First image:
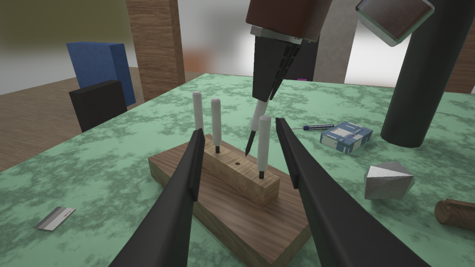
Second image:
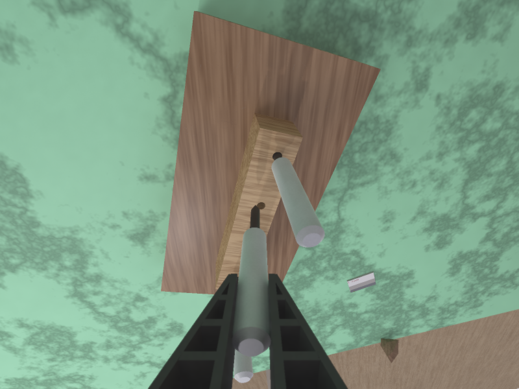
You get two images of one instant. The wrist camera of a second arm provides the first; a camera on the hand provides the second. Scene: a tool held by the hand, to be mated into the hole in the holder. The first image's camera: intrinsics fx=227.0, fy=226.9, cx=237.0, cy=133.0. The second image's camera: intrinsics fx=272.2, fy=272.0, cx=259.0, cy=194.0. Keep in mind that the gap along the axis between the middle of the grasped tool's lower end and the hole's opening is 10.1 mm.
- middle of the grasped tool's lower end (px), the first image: [245, 156]
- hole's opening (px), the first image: [237, 163]
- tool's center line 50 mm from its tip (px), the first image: [258, 116]
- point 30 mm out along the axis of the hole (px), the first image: [237, 141]
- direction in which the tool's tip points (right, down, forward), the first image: [-0.24, 0.87, 0.44]
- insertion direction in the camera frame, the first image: [-0.01, 0.89, 0.45]
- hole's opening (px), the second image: [261, 205]
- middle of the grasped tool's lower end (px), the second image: [255, 205]
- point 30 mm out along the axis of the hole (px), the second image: [268, 237]
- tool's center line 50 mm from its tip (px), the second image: [254, 254]
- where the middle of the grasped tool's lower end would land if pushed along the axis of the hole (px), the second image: [253, 196]
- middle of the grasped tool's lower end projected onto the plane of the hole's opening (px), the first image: [245, 163]
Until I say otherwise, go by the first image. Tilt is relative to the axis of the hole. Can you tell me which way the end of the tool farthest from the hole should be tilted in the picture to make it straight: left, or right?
Left
